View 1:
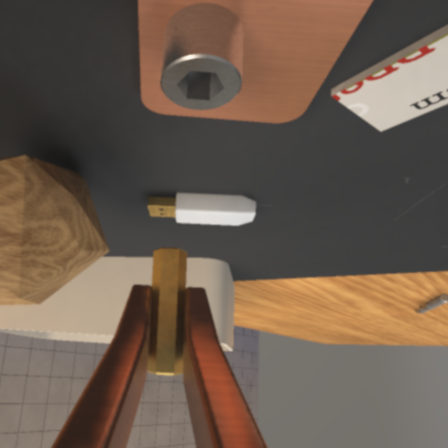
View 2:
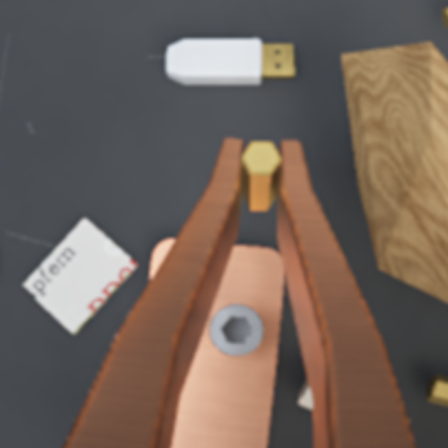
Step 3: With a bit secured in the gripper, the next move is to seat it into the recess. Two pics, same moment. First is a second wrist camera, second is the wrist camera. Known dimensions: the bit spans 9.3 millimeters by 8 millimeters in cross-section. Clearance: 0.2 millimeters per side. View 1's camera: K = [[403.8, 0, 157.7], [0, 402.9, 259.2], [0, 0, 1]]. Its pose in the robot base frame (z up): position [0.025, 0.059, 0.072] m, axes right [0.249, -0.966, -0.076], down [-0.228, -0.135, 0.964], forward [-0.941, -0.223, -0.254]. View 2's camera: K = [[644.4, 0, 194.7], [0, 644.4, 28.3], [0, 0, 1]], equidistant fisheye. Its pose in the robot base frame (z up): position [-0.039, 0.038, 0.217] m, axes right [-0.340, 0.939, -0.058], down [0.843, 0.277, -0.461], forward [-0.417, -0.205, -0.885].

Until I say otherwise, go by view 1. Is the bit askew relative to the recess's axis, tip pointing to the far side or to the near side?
near side
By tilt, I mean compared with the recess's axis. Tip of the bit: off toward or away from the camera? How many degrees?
Toward, 4°
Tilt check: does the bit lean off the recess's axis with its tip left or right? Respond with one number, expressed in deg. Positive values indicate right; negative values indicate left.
-1
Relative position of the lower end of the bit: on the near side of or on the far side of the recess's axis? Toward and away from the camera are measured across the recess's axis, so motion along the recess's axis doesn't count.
far side
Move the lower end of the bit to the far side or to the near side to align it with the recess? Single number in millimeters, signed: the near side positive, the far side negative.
36.8
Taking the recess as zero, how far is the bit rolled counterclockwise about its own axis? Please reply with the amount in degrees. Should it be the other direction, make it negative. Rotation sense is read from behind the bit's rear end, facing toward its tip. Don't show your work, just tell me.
2
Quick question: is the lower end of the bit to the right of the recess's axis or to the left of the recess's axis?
left
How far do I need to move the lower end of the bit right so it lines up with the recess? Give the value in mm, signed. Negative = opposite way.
4.5
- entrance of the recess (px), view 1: [200, 86]
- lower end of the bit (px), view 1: [170, 250]
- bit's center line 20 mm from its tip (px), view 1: [167, 323]
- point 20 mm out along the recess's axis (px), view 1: [195, 176]
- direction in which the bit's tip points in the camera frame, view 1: [0.05, -0.98, 0.20]
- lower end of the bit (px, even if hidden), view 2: [259, 197]
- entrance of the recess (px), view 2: [236, 330]
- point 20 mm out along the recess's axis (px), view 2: [236, 329]
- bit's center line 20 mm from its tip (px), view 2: [260, 174]
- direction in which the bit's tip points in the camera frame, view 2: [0.08, 0.52, 0.85]
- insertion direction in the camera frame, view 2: [0.06, 0.46, 0.89]
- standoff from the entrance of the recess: 24.1 mm
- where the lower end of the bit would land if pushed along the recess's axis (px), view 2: [256, 213]
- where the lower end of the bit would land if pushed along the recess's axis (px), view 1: [176, 170]
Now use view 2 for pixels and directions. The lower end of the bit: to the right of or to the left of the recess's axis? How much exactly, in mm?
6.8 mm right
